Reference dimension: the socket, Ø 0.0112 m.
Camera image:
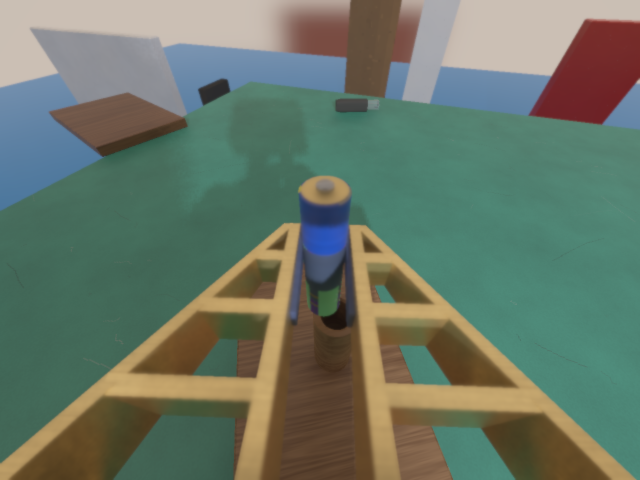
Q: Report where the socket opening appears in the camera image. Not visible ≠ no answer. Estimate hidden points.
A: [336, 313]
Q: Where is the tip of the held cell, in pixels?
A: [323, 301]
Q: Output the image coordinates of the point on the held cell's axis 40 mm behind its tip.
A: [324, 205]
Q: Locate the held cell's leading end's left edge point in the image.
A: [308, 300]
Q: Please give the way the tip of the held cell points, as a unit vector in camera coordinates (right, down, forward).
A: [0.00, 0.68, 0.73]
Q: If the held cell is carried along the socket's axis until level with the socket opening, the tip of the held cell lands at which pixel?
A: [323, 312]
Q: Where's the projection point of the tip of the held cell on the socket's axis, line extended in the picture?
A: [337, 302]
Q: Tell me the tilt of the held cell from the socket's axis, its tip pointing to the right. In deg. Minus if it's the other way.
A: 0.3
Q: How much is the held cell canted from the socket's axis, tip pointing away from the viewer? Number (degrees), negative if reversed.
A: -0.2
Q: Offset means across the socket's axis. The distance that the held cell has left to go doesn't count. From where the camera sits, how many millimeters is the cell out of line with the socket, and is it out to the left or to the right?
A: 5 mm, to the left
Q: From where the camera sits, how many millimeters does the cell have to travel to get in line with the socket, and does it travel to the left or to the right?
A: 5 mm, to the right
